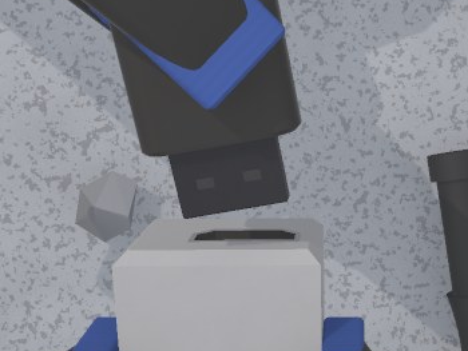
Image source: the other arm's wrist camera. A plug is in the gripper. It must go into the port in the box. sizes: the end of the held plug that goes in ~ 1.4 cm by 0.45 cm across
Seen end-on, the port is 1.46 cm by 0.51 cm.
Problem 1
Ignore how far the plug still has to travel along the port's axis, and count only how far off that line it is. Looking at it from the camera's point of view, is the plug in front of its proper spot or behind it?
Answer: front
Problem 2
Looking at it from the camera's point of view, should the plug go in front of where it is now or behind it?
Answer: behind
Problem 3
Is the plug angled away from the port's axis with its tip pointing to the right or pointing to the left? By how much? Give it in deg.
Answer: right, 10°
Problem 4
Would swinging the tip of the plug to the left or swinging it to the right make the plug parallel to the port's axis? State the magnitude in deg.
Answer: left, 10°
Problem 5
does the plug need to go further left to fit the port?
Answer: no
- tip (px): (238, 206)
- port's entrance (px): (246, 235)
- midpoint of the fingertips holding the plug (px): (231, 69)
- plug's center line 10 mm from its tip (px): (222, 133)
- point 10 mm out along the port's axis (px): (243, 169)
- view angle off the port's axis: 74°
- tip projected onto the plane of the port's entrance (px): (240, 256)
